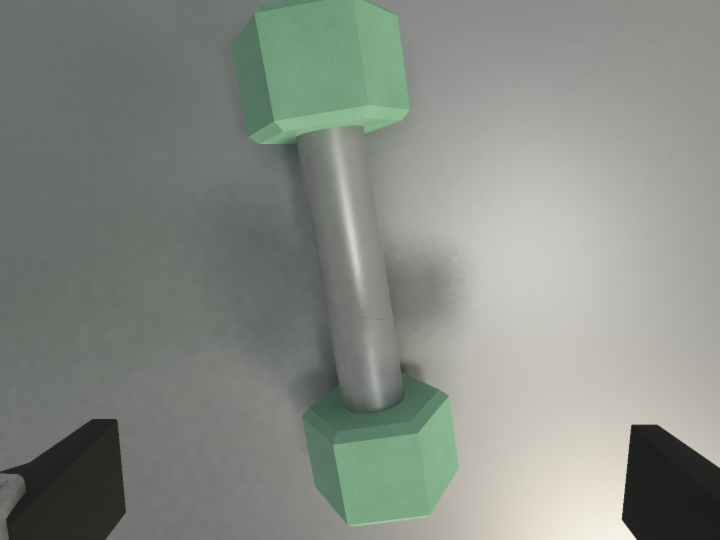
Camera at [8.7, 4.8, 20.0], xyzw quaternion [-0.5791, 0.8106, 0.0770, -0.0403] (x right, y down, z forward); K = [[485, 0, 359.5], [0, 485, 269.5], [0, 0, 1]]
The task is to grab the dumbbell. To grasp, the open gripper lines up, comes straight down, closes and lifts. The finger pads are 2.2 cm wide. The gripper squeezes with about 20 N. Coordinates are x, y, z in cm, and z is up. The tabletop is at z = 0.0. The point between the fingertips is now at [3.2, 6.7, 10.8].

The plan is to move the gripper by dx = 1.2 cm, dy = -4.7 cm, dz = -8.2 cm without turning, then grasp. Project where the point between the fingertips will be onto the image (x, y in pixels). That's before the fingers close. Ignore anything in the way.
[484, 272]

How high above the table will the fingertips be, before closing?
2.6 cm

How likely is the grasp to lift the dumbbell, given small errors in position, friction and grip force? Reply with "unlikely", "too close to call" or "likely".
unlikely

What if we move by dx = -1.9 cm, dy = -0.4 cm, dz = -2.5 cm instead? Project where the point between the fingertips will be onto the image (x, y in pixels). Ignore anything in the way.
[408, 474]

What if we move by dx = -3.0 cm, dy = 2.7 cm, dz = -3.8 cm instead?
[316, 510]

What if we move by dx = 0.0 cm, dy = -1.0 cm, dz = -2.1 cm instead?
[410, 408]

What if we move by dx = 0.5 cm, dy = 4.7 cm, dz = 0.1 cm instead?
[149, 513]

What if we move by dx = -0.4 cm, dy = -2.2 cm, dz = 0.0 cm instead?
[477, 458]

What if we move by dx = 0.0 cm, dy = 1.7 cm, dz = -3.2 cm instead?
[313, 419]

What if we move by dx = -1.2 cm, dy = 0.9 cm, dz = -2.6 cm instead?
[352, 462]
